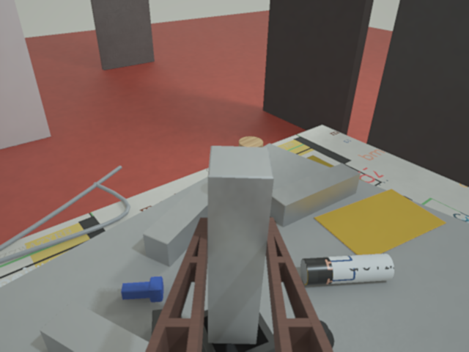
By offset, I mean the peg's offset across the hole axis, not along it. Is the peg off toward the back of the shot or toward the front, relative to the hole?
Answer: Toward the back
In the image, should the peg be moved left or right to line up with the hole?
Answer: Right
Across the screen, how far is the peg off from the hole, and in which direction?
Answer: 1.3 mm to the left
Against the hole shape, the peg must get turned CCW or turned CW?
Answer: CCW
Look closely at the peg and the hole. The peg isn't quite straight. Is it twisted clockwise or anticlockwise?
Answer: clockwise
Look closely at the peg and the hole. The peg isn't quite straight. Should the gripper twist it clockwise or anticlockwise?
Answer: anticlockwise
